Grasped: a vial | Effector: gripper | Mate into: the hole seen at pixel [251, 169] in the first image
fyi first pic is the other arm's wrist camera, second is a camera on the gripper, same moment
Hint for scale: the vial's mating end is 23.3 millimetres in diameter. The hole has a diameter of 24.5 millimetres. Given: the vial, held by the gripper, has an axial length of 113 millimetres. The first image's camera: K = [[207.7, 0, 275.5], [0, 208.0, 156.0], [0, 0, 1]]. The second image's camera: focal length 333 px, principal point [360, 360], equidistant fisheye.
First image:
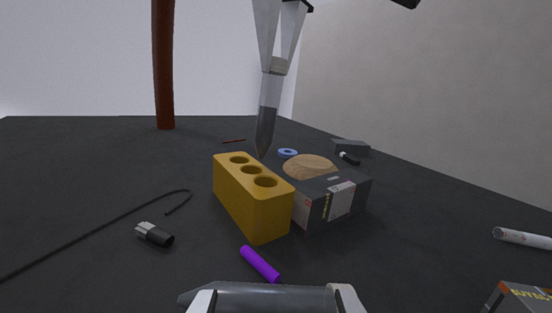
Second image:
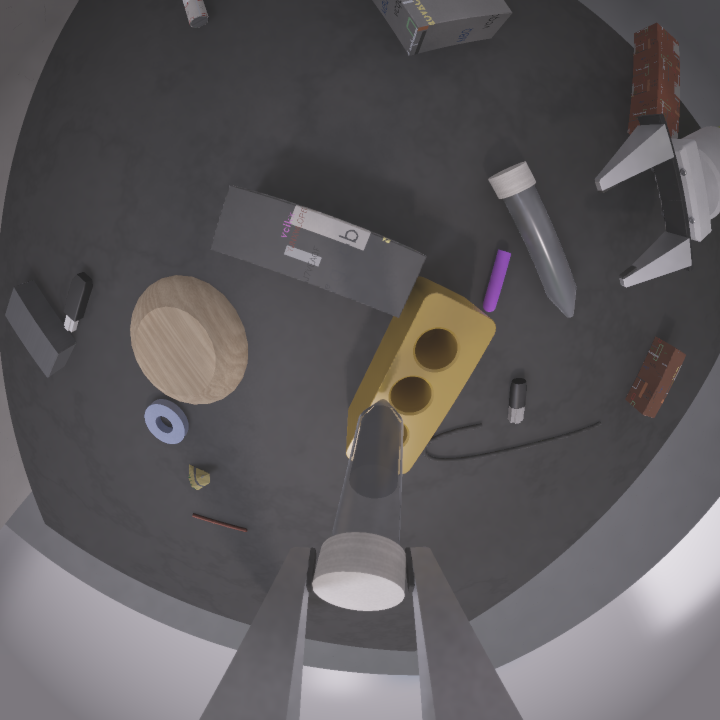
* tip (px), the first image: [260, 159]
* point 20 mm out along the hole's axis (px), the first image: [252, 152]
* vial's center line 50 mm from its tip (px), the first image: [266, 117]
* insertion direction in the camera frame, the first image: [-0.10, 0.93, 0.35]
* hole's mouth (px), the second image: [411, 396]
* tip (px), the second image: [382, 403]
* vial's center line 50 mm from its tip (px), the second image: [375, 462]
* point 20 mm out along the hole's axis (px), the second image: [416, 415]
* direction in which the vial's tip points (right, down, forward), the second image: [0.12, -0.40, 0.91]
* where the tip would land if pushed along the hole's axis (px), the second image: [382, 396]
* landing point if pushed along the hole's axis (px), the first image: [260, 165]

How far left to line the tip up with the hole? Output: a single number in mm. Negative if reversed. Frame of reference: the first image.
+10

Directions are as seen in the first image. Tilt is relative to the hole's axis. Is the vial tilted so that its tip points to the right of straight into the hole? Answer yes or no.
no

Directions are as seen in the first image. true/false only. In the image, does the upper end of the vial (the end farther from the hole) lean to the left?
false

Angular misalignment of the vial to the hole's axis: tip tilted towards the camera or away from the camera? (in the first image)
towards

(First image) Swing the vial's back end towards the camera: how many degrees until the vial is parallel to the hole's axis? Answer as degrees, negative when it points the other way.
+6

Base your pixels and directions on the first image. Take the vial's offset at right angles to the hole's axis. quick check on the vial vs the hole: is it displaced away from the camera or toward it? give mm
away from the camera, 14 mm

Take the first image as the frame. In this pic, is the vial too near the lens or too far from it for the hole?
Too far

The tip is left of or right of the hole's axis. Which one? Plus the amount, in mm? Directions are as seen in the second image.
left, 17 mm

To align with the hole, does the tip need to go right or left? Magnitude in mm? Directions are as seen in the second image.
right, 17 mm
